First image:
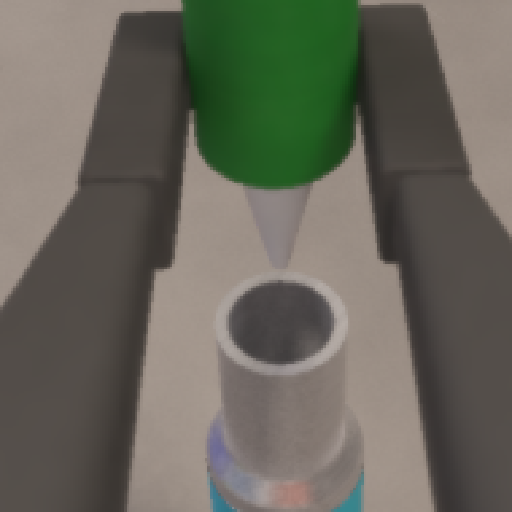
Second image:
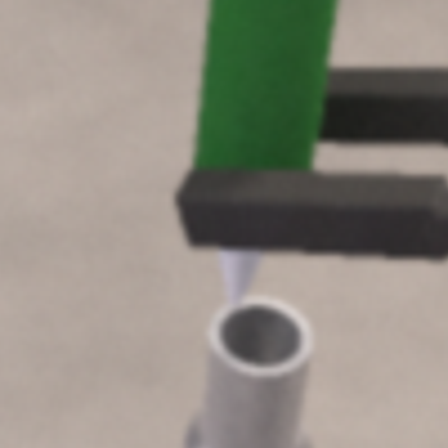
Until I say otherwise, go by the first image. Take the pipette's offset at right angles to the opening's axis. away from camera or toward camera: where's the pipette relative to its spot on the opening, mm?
away from camera, 4.6 mm

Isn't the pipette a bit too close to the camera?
No

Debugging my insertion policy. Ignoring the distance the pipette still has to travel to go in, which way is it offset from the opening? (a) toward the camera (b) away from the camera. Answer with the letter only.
b
